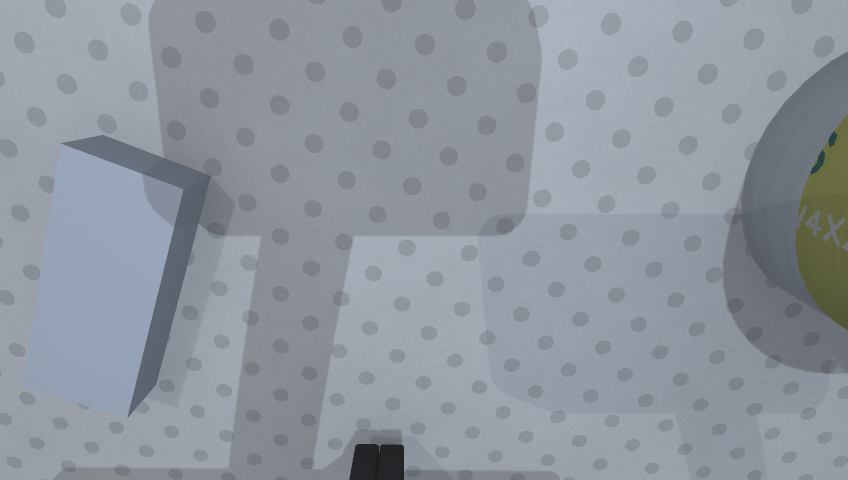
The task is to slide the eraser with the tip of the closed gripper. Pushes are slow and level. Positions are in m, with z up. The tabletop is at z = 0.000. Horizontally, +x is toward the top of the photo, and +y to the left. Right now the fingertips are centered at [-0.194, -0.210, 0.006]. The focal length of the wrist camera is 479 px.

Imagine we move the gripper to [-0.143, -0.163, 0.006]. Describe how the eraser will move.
It slides, and turns counterclockwise by about 25° (seen from above).
